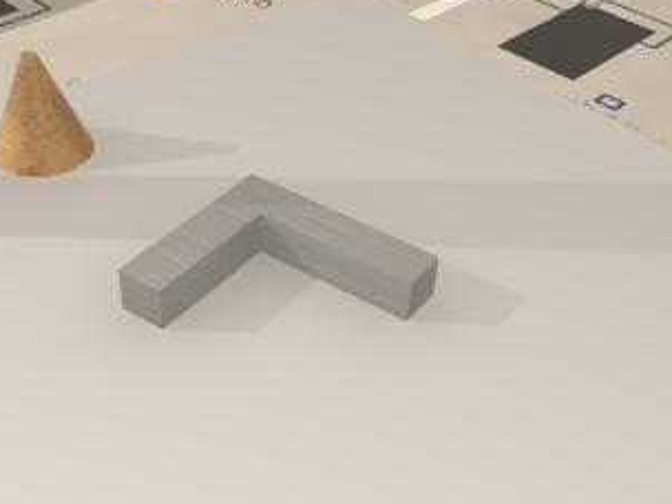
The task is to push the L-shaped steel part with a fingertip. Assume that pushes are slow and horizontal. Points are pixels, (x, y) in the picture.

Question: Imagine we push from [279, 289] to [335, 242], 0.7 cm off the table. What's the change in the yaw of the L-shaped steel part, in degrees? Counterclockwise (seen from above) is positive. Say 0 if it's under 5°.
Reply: 22
